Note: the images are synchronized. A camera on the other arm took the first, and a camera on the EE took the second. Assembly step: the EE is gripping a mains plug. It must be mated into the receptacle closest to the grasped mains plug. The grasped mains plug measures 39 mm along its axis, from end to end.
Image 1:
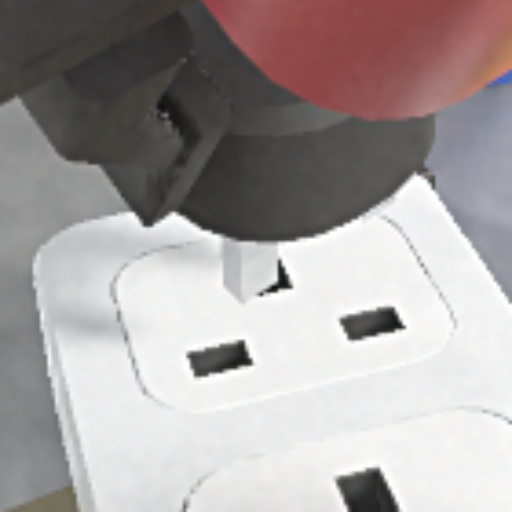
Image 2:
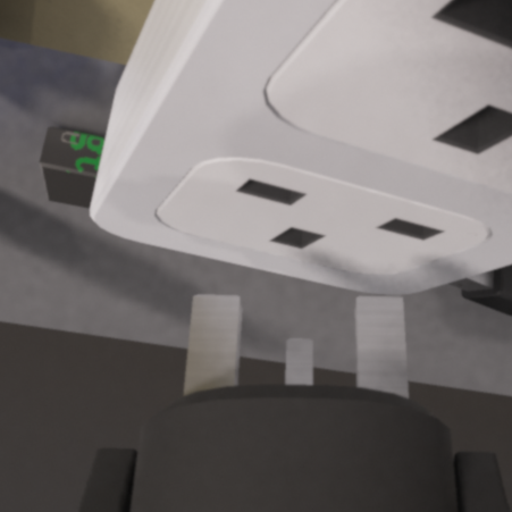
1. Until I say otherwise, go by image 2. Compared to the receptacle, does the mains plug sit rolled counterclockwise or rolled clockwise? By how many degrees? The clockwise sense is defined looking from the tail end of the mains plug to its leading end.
25° counterclockwise
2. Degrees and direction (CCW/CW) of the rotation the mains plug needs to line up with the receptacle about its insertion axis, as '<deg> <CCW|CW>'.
25 CW
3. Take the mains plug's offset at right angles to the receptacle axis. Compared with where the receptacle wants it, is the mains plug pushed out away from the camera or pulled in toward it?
Pushed out
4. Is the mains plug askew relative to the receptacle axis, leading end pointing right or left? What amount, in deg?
6° left
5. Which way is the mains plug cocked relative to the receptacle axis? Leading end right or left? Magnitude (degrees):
6° left
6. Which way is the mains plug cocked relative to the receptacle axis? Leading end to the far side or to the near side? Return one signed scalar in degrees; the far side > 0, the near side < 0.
13
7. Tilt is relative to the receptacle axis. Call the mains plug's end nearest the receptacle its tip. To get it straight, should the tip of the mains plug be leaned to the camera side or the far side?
Lean it 13° to the camera side.
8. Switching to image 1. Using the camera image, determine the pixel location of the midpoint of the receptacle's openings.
(278, 302)
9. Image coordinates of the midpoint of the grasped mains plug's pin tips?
(268, 206)
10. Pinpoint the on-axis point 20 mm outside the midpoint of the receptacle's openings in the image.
(268, 184)
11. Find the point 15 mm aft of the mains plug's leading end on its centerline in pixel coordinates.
(266, 130)
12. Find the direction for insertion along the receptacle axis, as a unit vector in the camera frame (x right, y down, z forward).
[0.06, 0.91, 0.42]
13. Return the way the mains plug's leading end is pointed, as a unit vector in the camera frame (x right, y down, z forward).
[-0.01, 0.78, 0.63]
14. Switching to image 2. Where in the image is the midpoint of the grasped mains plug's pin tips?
(299, 328)
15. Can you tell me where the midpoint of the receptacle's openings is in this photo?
(315, 227)
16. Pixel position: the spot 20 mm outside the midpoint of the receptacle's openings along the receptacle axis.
(299, 357)
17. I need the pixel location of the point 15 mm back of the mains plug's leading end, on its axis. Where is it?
(297, 428)
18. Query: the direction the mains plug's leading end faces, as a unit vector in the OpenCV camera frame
[0.01, -0.86, 0.50]
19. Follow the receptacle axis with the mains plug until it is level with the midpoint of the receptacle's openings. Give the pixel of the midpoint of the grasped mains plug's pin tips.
(312, 229)
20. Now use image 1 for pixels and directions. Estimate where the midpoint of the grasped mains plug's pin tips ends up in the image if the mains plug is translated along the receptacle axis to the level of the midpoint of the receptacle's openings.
(276, 296)
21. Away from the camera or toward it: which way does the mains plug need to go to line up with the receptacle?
toward
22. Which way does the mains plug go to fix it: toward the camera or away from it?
Toward the camera, 1.4 mm.
